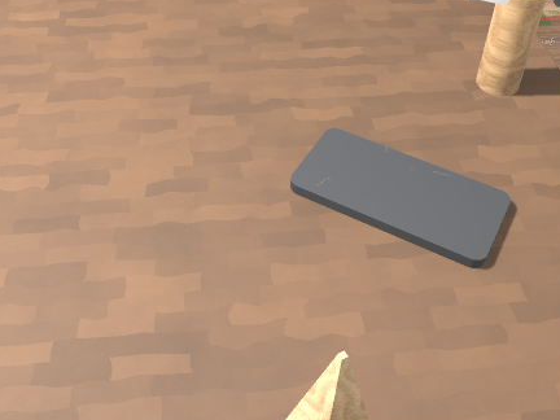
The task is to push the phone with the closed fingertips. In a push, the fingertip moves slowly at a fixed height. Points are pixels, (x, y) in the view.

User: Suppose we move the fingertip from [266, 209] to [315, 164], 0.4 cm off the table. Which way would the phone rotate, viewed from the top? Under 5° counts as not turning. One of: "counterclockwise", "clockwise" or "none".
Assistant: clockwise
